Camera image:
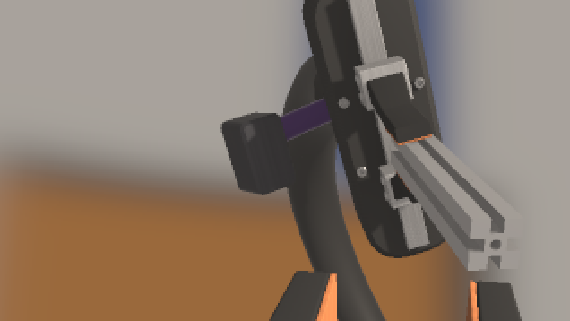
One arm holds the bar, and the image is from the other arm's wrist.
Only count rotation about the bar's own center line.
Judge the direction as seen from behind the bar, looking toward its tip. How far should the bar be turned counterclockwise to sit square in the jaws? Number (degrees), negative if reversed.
-15
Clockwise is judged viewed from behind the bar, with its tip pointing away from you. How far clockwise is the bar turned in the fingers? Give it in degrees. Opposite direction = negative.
-15
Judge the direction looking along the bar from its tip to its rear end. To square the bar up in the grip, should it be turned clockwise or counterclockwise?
Counterclockwise
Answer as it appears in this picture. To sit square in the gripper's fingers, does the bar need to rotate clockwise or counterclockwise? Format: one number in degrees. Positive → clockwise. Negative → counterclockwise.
-15
